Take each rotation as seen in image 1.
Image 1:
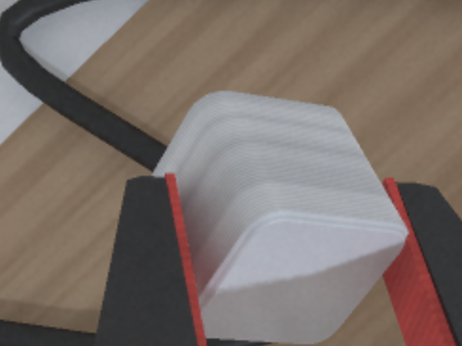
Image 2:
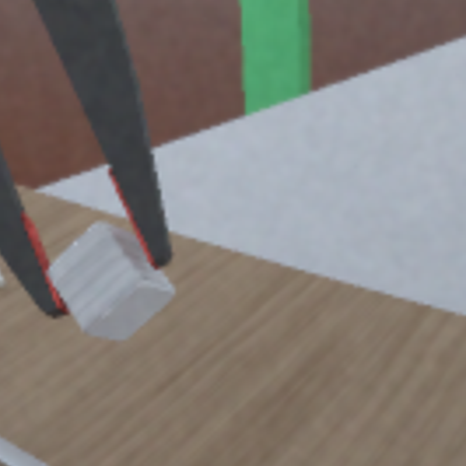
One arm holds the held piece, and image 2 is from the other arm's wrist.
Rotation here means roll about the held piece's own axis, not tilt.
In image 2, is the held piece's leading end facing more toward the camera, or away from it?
toward

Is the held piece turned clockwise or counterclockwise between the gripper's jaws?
clockwise
